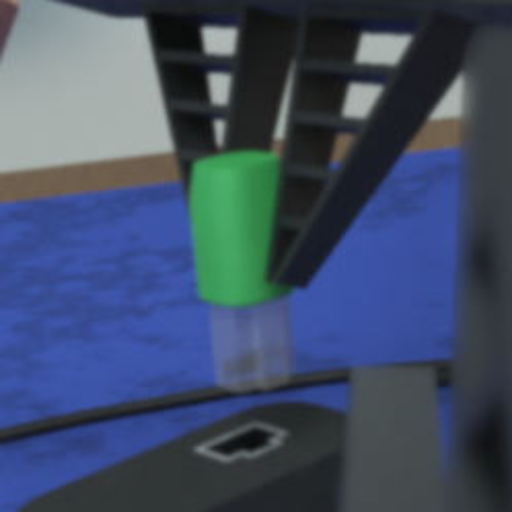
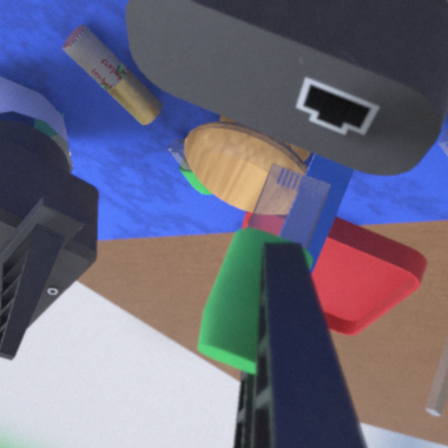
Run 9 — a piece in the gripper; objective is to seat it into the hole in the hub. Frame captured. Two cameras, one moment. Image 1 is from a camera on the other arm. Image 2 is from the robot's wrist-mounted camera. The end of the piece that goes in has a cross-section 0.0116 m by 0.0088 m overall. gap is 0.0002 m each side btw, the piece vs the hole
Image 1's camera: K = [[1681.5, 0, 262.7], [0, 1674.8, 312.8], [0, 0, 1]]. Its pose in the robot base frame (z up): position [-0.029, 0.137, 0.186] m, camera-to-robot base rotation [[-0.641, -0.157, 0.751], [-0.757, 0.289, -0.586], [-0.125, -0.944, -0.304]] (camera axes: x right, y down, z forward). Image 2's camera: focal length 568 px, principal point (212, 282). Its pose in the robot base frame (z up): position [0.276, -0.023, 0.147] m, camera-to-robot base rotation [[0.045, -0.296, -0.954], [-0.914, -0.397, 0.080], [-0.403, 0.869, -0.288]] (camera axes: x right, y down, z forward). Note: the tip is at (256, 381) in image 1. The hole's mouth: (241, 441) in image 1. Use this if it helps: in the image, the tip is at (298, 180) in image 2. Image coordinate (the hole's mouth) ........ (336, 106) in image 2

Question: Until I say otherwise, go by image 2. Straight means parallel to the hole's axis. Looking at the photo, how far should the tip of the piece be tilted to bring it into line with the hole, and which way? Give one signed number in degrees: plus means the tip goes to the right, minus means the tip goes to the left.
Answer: 3°
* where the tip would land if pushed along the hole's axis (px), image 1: (266, 453)
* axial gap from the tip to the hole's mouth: 13.0 mm
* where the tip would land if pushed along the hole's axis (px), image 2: (321, 127)
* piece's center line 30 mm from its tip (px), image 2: (245, 321)
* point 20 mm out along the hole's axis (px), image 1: (226, 332)
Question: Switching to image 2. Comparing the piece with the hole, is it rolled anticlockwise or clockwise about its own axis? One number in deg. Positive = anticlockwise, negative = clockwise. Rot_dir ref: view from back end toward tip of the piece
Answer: 0
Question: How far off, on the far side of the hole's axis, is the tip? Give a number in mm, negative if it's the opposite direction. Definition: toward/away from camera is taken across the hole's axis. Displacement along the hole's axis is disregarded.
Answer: 7.6
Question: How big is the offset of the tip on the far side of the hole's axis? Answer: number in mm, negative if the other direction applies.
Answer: 7.6
